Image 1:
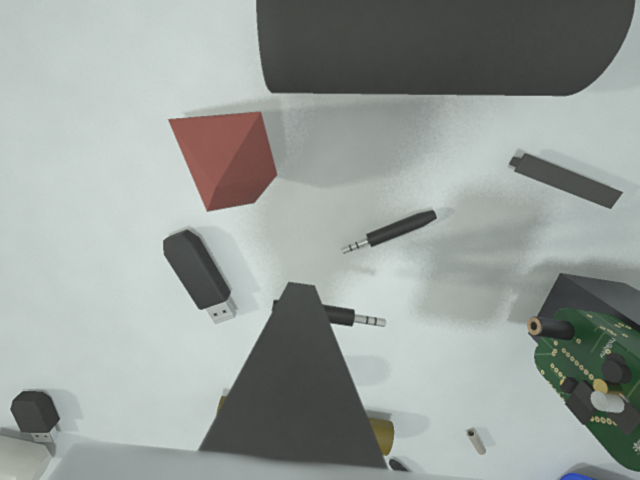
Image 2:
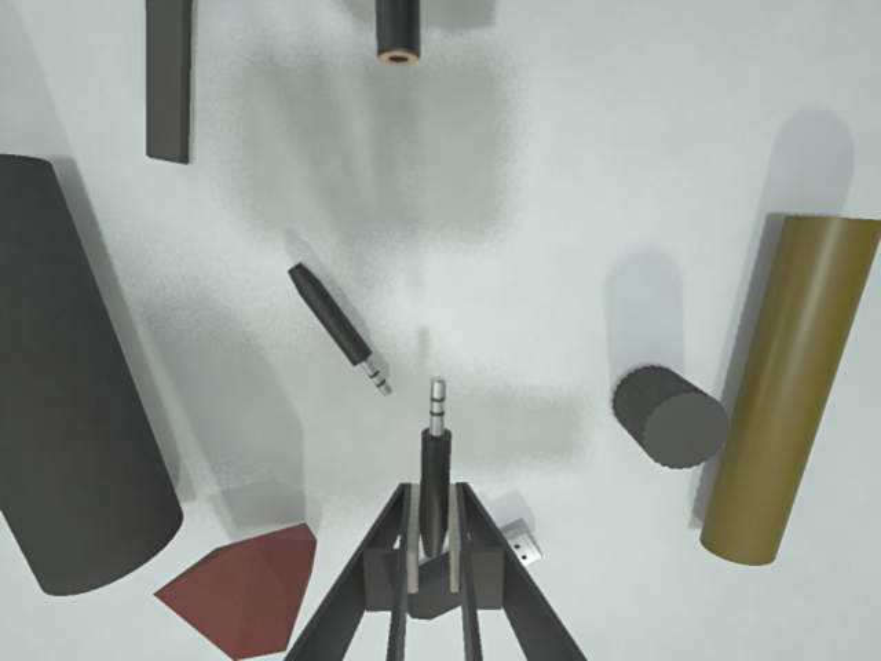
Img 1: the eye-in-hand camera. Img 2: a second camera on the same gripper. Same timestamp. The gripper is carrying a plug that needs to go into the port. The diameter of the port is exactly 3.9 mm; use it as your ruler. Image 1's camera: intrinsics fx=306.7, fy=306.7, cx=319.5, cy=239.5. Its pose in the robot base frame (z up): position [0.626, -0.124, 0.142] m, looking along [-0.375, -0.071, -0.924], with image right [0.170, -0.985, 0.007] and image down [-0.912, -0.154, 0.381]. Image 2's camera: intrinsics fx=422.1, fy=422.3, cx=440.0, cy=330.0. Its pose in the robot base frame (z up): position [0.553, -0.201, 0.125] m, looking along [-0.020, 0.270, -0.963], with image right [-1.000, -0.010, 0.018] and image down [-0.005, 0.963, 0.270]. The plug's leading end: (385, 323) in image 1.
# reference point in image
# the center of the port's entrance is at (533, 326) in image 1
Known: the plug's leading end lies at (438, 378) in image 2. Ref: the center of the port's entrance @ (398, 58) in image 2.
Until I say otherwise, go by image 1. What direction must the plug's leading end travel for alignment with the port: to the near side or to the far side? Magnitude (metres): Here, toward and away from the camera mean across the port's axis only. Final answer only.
Near side, 0.0035 m

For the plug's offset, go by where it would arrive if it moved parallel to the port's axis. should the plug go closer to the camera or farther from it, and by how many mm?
closer to the camera, 3.5 mm

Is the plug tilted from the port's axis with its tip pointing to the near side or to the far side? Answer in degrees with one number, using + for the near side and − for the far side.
-0.9

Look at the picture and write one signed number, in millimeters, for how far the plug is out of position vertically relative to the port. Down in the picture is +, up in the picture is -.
+7.3 mm

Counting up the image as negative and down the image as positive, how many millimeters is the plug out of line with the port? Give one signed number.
+7.3 mm

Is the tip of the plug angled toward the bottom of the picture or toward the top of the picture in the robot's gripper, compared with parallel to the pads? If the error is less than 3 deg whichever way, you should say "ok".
ok
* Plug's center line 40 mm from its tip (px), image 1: (290, 308)
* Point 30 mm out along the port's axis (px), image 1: (466, 316)
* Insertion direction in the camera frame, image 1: [0.99, 0.15, 0.07]
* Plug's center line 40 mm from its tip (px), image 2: (433, 527)
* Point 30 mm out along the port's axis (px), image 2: (401, 224)
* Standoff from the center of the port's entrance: 0.0635 m
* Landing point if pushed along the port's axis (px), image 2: (441, 57)
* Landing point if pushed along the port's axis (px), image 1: (527, 342)

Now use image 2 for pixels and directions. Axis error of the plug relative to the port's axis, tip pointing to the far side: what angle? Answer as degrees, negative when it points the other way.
0.2
